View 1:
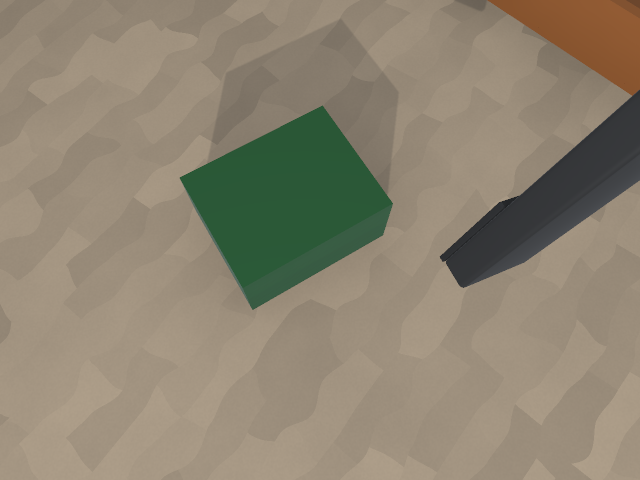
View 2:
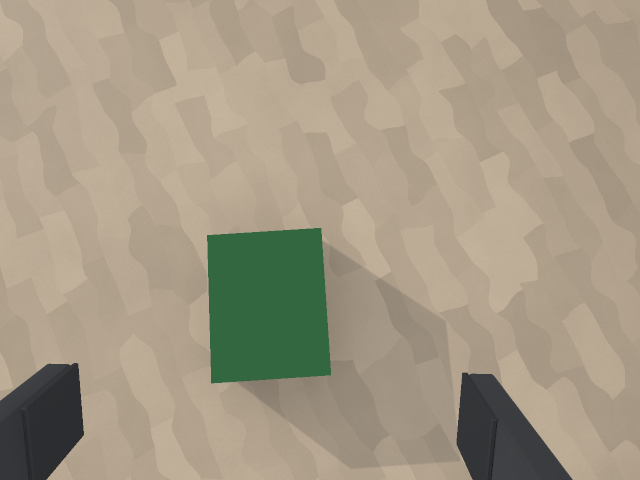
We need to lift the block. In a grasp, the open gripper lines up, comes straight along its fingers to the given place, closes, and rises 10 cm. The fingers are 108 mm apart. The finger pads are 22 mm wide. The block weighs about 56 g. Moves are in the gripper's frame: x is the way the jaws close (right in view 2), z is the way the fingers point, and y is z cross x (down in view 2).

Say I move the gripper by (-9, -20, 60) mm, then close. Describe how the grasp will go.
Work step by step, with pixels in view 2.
Open fingertips: (131, 277) and (399, 283)
Their height above the table: 11 mm
Way in: clear.
The fingers overlap it by 21 mm from their tips.
Width at the pads: 44 mm
Once gripped, the pads press on it head-on.
Weight: about 56 g
Center of mass: (271, 304)
The pads can hold that.
Answer: It's held firmly, and lifts cleanly.

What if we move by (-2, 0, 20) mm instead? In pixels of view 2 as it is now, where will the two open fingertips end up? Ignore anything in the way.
(106, 367) and (435, 375)

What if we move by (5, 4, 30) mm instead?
(141, 366) and (448, 373)

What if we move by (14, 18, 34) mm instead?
(171, 396) and (468, 403)

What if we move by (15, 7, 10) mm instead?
(147, 404) and (497, 412)

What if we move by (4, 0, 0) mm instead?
(95, 399) and (472, 408)

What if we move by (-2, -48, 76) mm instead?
(159, 202) and (413, 208)
